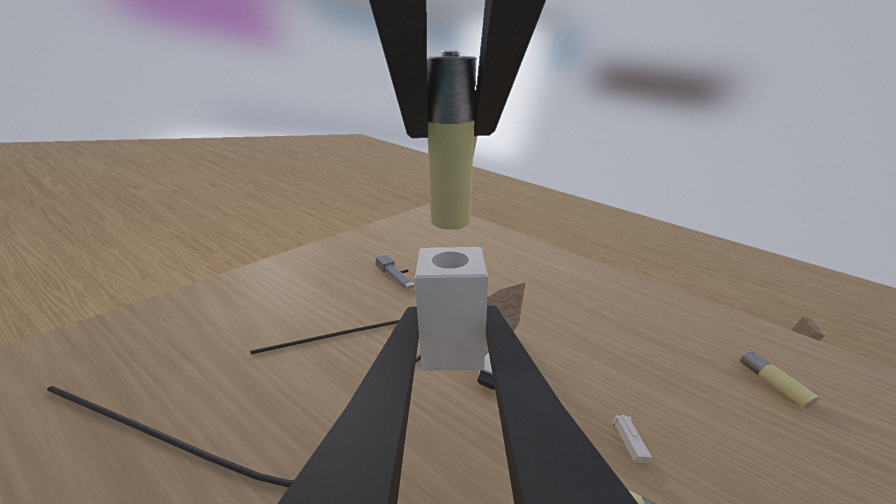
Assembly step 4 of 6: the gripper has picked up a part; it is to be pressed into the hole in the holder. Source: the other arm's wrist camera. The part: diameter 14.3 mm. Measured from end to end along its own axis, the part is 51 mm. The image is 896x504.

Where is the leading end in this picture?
(450, 221)

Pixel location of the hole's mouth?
(450, 259)

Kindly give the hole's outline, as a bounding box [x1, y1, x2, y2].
[431, 251, 468, 268]

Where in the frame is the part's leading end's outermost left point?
(430, 221)

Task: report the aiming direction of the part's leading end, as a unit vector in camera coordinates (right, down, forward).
[0.01, 0.84, 0.55]

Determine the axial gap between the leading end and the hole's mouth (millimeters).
20 mm

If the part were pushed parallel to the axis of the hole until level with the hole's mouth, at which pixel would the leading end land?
(451, 270)

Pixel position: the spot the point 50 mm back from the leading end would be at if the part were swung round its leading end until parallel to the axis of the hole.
(447, 57)

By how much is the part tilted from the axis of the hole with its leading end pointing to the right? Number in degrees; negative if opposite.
-1

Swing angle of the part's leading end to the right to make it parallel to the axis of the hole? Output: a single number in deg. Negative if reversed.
1

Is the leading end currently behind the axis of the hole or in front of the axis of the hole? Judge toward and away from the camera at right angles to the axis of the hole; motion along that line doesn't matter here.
In front

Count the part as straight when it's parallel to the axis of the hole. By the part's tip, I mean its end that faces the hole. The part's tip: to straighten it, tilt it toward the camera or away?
Toward, by 6°.

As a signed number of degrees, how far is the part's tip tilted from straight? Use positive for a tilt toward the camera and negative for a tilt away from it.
-6°
